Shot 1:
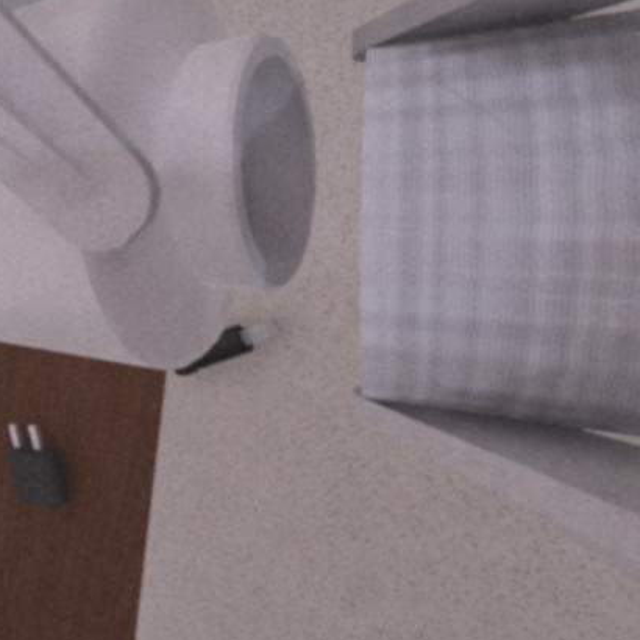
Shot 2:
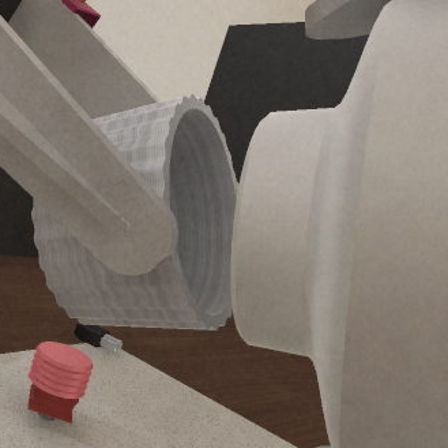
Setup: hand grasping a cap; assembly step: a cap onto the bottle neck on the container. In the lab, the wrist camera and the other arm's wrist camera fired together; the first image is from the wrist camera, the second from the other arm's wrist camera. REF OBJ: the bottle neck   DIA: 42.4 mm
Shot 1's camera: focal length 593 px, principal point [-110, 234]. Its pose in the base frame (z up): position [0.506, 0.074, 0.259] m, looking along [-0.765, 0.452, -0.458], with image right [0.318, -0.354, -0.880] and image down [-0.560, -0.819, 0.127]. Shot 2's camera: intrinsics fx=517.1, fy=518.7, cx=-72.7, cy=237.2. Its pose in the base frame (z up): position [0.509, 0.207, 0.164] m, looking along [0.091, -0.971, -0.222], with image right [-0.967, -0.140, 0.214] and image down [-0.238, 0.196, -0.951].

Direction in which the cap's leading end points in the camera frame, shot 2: [0.71, -0.08, -0.70]
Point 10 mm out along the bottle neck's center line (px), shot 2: [201, 225]
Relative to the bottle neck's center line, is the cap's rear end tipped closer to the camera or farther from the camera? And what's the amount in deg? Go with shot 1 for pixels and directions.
10° farther
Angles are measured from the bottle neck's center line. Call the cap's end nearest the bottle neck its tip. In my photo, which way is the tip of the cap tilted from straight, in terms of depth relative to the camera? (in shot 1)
Toward the camera
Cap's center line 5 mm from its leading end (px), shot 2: [184, 214]
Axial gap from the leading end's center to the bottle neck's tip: 12 mm
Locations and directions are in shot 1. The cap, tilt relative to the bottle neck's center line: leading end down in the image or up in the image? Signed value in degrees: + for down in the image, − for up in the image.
-1
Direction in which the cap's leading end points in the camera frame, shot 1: [-0.77, -0.01, 0.64]
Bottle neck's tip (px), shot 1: [279, 162]
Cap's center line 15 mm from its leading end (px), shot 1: [512, 223]
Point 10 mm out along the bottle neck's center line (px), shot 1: [355, 156]
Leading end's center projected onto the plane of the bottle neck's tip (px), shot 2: [272, 214]
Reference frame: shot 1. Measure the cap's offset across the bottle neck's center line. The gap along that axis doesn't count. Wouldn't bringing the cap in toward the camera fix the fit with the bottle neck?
No
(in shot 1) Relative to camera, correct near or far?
Far
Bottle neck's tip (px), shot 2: [260, 229]
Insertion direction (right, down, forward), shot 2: [0.73, 0.09, -0.68]
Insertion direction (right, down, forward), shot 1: [-0.65, 0.00, 0.76]
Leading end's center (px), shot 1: [365, 223]
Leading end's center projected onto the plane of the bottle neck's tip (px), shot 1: [276, 224]
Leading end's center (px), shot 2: [208, 211]
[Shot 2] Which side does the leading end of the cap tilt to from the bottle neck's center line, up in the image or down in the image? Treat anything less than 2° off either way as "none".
Up
